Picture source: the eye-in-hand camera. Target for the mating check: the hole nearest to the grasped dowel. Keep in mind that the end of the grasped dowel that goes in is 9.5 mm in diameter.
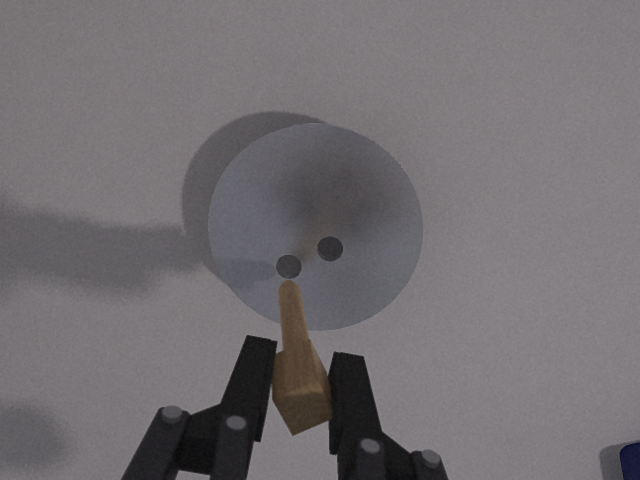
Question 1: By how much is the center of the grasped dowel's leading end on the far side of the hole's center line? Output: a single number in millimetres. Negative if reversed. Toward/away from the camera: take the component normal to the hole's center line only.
2.0
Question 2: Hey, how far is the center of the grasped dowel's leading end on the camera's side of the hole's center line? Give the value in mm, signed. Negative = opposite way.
-2.0
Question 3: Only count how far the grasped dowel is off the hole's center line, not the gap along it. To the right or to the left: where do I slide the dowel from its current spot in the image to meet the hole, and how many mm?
To the left, 2.5 mm
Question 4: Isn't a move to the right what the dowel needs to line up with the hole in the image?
No
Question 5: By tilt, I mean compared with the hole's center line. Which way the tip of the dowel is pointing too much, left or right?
It points too much to the left.
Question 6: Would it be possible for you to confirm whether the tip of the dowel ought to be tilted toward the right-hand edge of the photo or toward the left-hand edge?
It ought to be tilted toward the right-hand edge.
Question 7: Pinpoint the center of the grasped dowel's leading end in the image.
[288, 286]
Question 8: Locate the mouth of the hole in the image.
[288, 266]
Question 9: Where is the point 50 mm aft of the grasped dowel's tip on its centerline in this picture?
[296, 346]
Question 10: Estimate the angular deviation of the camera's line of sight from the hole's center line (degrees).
22 degrees
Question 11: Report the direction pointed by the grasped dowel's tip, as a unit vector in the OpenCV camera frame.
[-0.11, -0.32, 0.94]
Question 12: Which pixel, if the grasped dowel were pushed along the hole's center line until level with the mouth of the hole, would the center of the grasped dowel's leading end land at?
[292, 272]
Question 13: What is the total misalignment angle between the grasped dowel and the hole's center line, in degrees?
10 degrees
